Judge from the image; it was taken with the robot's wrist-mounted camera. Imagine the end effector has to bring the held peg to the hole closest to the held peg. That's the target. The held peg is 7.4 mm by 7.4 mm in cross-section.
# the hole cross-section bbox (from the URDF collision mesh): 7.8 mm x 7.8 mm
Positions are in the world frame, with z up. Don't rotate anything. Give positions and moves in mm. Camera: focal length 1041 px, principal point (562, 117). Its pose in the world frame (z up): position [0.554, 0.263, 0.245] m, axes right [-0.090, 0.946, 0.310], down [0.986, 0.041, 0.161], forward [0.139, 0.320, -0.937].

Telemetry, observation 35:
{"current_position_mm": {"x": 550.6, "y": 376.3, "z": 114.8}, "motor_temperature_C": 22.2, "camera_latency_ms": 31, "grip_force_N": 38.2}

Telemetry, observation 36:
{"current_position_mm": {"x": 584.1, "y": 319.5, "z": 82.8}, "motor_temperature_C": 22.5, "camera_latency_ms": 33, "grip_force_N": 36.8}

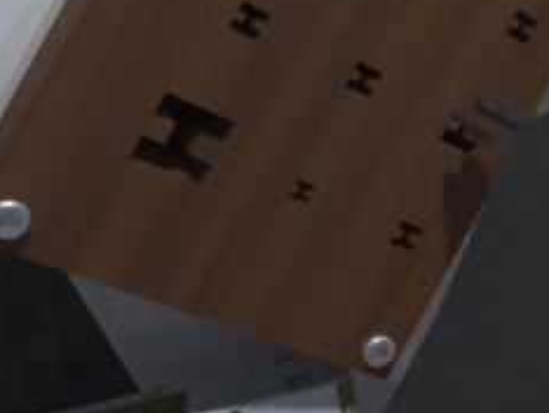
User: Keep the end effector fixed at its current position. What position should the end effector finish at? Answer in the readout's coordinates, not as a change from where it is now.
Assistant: {"x": 584.1, "y": 319.5, "z": 82.8}
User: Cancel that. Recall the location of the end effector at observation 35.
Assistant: {"x": 550.6, "y": 376.3, "z": 114.8}
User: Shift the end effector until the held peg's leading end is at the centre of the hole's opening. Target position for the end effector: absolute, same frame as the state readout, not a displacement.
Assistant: {"x": 589.3, "y": 319.5, "z": 75.7}
